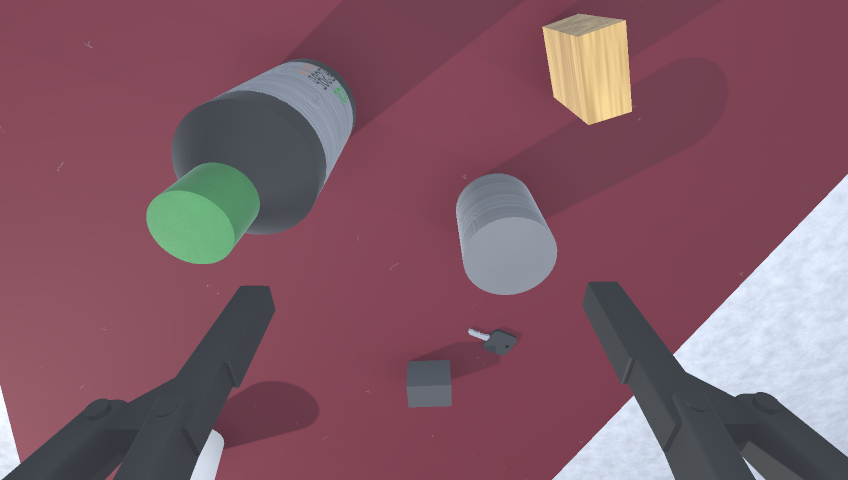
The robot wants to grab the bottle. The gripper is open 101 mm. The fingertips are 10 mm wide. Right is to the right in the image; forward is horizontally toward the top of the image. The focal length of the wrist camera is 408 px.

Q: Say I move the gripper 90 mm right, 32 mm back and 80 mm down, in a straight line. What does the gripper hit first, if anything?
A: Nothing
